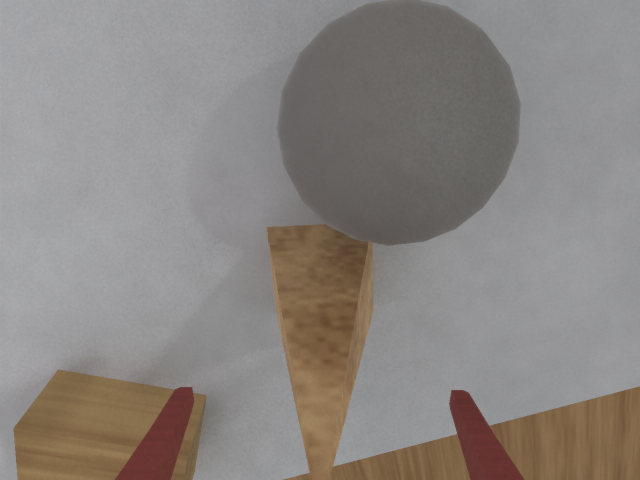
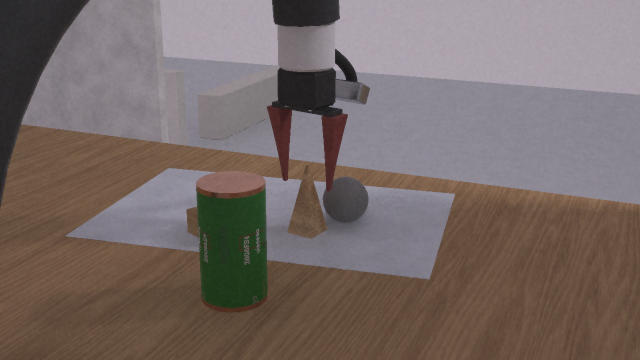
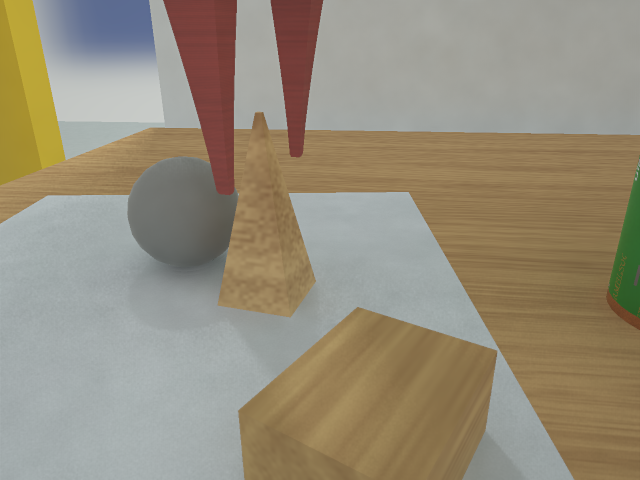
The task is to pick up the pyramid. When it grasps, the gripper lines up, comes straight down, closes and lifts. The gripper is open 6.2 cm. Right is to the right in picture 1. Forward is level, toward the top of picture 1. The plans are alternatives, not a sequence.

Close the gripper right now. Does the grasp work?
Yes.

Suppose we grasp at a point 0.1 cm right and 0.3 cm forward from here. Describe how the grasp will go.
It's held firmly, and lifts cleanly.

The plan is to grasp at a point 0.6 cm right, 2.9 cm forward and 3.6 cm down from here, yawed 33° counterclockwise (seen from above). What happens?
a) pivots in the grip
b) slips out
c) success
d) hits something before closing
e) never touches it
d
